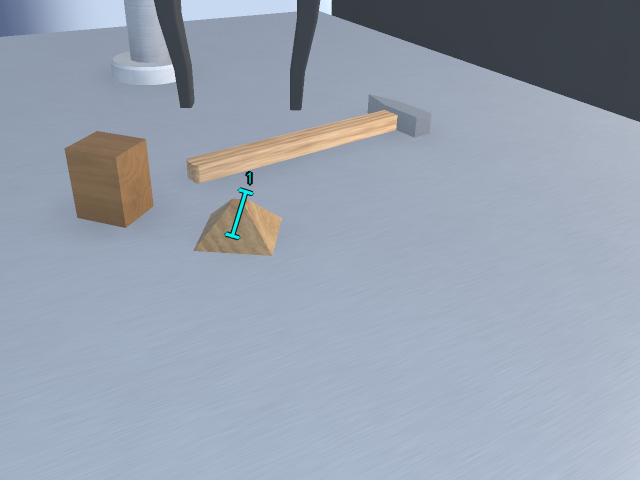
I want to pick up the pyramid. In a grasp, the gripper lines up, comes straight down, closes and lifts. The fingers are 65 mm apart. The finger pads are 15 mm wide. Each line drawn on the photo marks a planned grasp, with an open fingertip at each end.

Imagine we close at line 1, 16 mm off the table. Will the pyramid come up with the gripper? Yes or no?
No
